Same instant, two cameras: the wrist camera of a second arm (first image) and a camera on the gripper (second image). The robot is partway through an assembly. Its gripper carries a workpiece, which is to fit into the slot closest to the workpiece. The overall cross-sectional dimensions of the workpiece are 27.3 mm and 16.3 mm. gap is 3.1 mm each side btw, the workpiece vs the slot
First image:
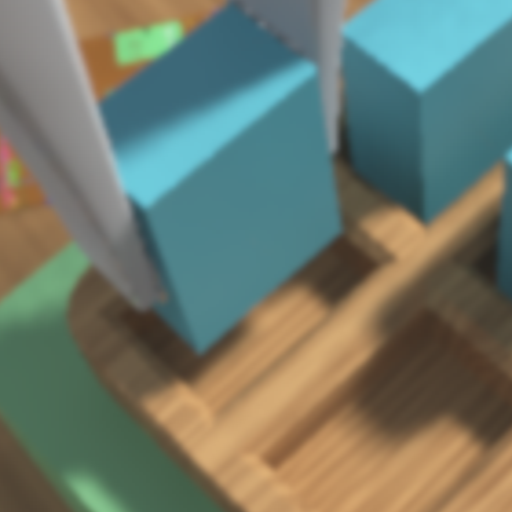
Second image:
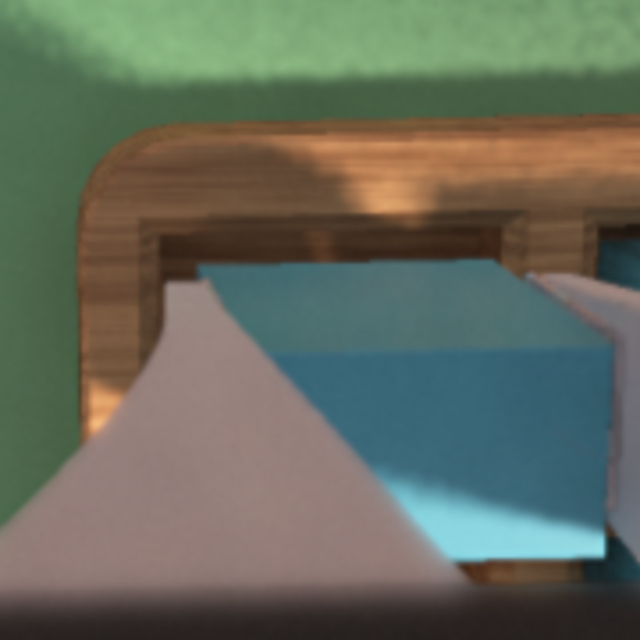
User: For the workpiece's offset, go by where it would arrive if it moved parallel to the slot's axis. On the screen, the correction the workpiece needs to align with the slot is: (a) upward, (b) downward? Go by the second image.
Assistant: (b) downward

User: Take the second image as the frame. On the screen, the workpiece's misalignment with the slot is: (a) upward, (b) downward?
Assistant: (a) upward

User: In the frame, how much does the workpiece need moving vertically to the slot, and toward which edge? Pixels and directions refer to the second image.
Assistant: 1.4 mm, toward the bottom edge
